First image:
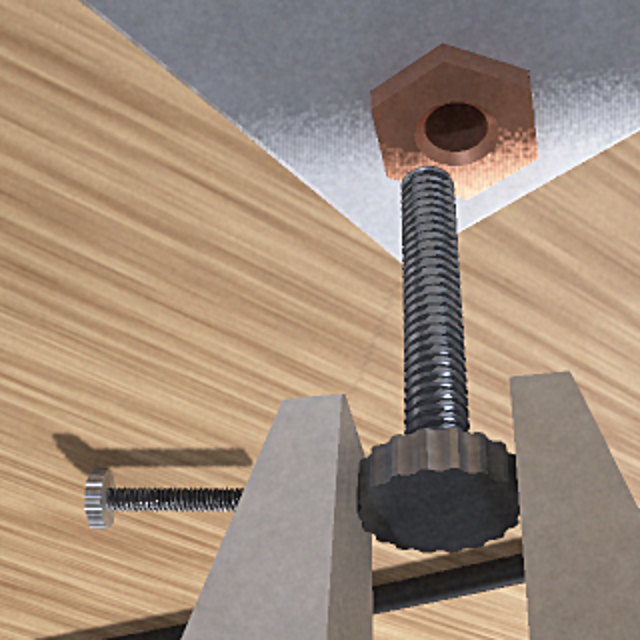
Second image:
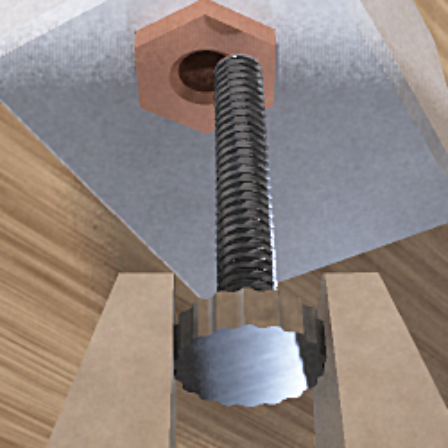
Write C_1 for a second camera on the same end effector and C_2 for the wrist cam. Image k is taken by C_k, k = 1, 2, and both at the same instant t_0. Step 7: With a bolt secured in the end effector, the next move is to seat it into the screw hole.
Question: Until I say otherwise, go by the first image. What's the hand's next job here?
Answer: Shift the bolt 2.3 mm right and 2.8 mm closer to the camera. Then push it straight in.
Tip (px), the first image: (427, 184)
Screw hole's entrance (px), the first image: (456, 134)
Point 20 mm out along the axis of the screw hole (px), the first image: (472, 346)
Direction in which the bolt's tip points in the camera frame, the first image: [0.00, -0.79, 0.62]
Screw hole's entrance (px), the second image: (206, 77)
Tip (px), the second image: (238, 71)
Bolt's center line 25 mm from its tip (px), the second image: (248, 333)
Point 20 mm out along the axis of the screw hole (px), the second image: (207, 267)
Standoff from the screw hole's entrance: 2.2 mm
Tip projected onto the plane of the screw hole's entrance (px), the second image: (237, 53)
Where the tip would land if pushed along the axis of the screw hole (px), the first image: (426, 164)
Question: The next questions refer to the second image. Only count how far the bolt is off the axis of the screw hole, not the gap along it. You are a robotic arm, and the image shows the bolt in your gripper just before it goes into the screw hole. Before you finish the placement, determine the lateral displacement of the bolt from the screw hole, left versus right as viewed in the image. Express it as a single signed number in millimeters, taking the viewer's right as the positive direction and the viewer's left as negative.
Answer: +2.6 mm
